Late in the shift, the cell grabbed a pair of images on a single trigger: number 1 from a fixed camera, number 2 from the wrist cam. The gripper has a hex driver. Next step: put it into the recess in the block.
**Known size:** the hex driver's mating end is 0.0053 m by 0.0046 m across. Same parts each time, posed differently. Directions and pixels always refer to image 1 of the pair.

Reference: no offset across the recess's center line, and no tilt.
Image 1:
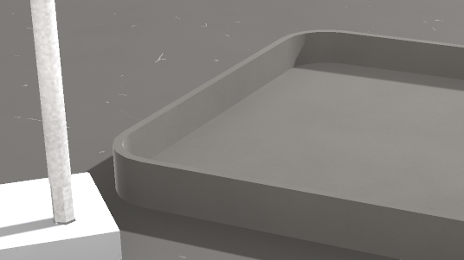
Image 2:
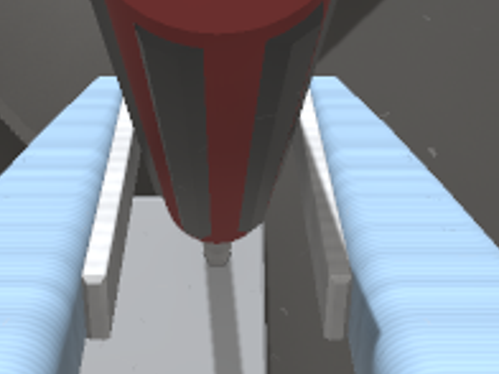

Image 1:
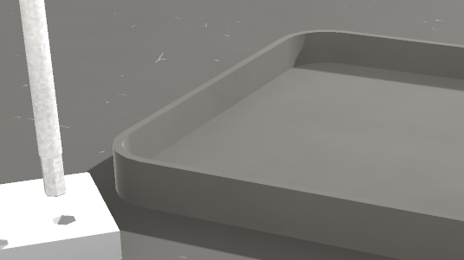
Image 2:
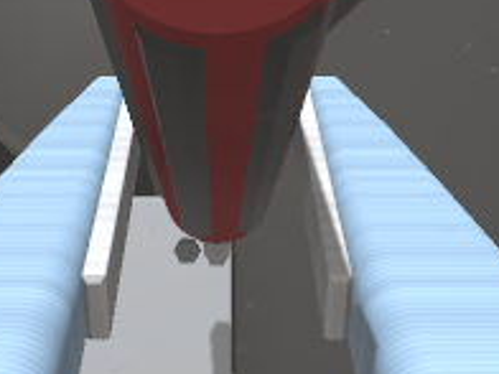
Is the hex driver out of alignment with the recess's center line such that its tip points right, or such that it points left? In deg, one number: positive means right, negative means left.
1
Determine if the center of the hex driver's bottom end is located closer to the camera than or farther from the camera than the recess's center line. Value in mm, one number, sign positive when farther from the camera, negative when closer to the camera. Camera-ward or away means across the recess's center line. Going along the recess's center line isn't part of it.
-6.3
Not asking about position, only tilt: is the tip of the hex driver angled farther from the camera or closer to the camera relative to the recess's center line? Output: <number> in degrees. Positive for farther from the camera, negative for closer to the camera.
-2
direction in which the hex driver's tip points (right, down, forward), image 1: [0.04, 0.92, 0.40]

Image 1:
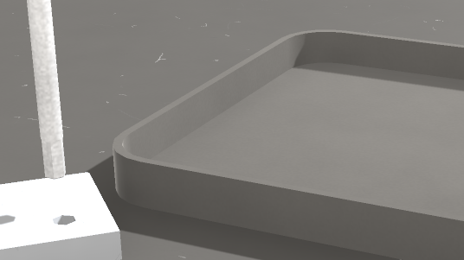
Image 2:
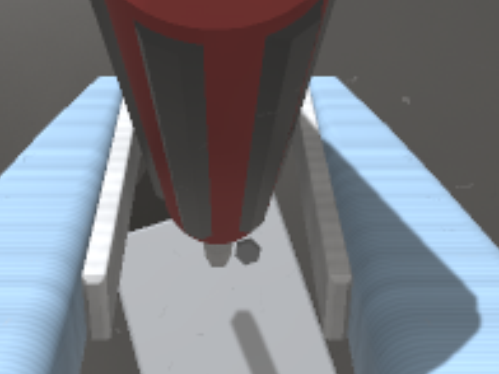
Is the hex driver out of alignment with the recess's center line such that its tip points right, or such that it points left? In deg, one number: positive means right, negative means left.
0
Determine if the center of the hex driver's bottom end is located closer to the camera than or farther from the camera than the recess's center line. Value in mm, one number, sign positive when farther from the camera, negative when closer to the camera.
6.7
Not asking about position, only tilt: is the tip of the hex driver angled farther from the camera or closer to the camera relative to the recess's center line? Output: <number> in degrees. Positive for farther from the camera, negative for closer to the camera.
0
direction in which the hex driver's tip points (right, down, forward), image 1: [0.02, 0.91, 0.42]

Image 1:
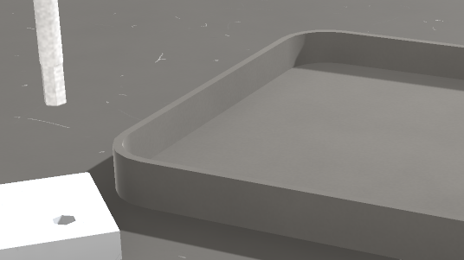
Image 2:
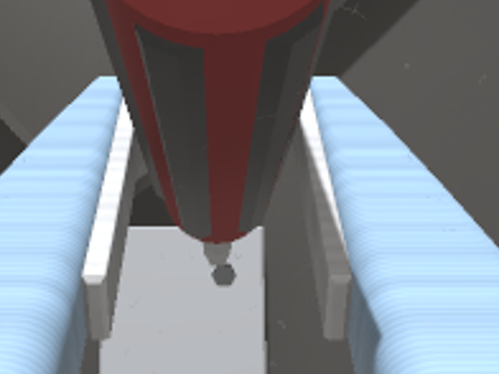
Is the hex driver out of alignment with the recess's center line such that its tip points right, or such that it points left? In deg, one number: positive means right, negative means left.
0
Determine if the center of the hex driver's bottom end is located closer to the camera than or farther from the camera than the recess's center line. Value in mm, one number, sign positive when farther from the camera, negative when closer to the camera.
1.7
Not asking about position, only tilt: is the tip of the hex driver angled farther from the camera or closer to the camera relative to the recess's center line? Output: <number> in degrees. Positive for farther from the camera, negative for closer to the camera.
0
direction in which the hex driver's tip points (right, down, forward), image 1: [0.02, 0.91, 0.42]
